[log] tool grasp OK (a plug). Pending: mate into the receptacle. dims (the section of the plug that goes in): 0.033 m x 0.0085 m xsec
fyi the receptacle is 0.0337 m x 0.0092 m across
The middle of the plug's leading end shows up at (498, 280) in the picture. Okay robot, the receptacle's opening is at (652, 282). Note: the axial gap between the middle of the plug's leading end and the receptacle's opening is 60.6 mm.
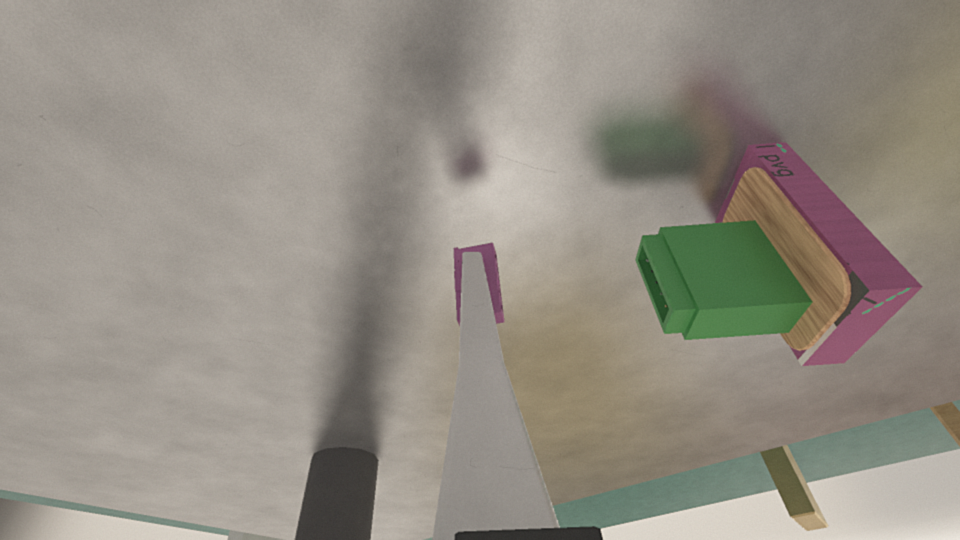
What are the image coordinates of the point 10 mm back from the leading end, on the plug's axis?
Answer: (474, 285)

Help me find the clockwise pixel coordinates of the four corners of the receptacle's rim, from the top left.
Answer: (642, 244), (669, 309), (663, 324), (637, 260)

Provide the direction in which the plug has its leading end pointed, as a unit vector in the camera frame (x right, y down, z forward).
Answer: [0.98, -0.18, -0.13]

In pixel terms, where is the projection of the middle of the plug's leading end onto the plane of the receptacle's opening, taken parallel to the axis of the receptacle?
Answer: (651, 270)

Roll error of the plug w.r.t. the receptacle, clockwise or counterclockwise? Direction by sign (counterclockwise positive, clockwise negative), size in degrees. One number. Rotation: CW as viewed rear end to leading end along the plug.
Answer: -8

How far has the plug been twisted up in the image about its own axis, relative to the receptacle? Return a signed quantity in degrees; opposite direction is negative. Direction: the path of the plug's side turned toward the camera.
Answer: -8

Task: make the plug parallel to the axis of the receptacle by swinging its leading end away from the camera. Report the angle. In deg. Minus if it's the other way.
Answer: 7

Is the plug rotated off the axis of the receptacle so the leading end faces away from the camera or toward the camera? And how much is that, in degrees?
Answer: toward, 7°

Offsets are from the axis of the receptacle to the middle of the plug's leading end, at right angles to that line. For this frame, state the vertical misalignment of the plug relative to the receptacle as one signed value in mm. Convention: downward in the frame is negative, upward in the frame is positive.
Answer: +5.0 mm

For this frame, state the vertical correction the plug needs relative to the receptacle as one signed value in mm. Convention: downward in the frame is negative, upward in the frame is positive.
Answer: -5.0 mm

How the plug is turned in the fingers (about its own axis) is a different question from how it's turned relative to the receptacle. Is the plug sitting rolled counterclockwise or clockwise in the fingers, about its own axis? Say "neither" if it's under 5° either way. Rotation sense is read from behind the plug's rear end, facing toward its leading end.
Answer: clockwise

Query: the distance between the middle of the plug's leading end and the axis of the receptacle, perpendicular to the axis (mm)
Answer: 5.0 mm
